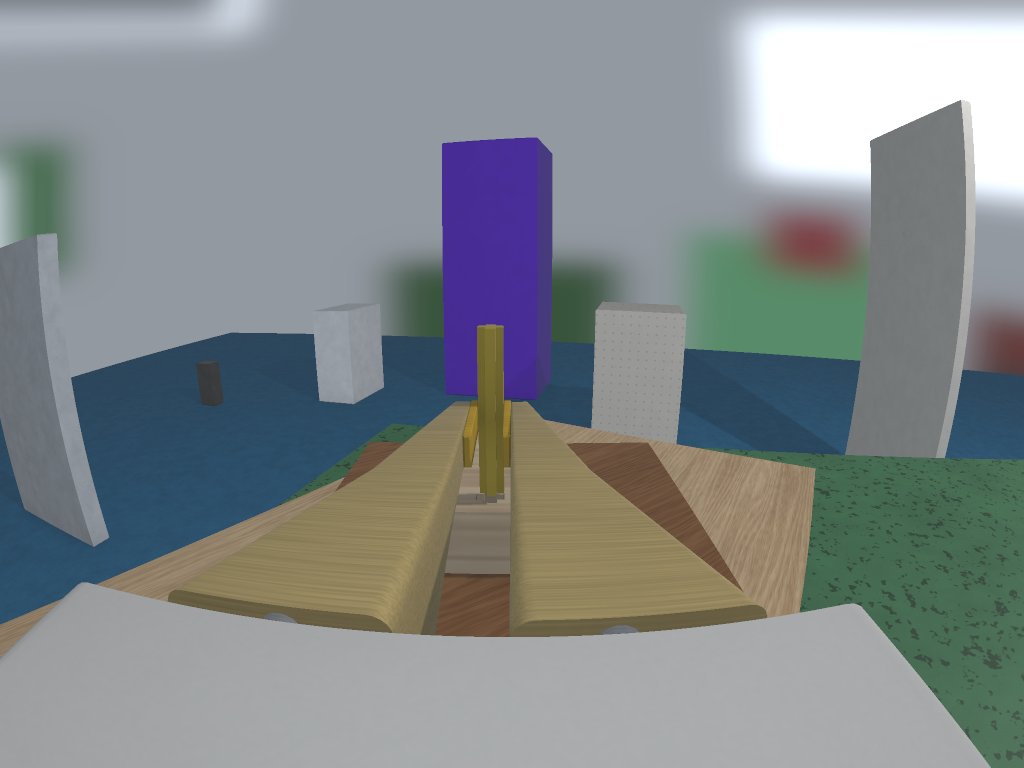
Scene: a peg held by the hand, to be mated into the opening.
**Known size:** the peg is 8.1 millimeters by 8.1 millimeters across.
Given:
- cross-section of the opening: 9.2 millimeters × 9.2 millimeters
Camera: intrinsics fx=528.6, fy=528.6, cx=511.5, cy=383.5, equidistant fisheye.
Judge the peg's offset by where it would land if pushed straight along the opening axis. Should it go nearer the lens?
No

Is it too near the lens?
Yes

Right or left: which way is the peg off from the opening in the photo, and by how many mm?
Right, 0.8 mm
